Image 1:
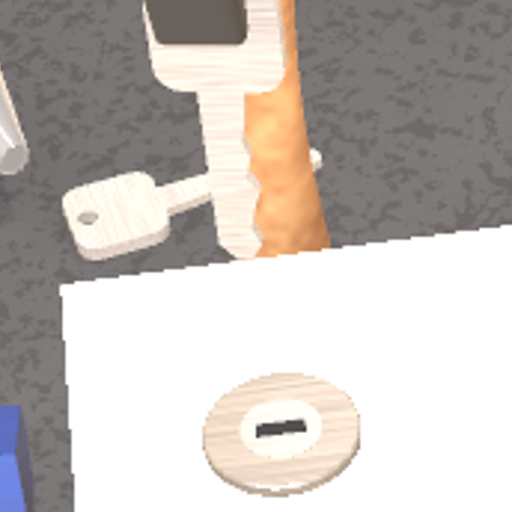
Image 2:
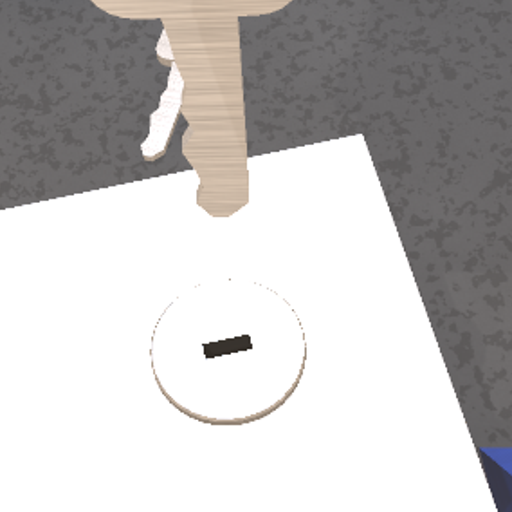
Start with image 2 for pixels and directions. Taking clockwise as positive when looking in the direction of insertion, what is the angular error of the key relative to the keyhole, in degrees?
13°
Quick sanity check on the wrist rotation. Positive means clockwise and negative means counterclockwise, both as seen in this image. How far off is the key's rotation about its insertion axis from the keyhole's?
13°
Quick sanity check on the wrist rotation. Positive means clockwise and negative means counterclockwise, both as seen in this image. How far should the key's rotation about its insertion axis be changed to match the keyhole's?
-13°
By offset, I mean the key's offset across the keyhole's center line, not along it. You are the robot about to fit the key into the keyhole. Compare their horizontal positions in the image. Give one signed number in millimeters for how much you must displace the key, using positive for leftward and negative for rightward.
+2 mm
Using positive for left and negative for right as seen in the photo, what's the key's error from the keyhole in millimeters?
-2 mm
